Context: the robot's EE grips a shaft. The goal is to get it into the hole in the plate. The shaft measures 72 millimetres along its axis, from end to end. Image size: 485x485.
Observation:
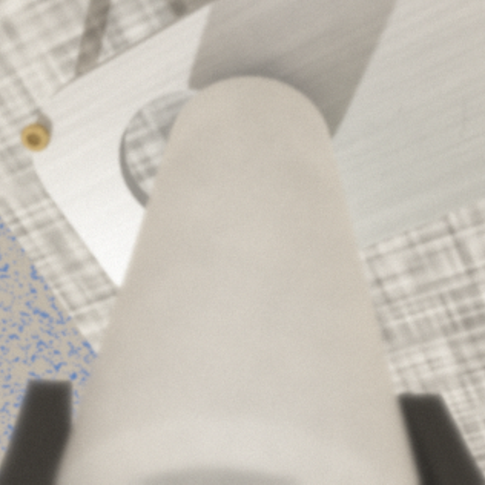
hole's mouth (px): [195, 163]
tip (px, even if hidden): [249, 147]
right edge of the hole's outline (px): [272, 176]
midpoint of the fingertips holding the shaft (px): [231, 424]
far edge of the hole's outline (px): [185, 228]
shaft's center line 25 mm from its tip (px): [246, 223]
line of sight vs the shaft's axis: 26°
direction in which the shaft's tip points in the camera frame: [0.10, -0.38, 0.92]
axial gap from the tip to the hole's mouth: 3.2 mm
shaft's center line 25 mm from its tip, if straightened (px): [244, 223]
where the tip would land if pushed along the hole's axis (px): [249, 140]
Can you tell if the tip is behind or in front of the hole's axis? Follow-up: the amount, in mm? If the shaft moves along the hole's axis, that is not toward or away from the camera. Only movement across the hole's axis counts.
6.5 mm in front
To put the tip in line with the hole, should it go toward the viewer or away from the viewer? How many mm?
6.5 mm away
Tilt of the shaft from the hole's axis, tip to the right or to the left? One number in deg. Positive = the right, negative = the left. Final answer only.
-1
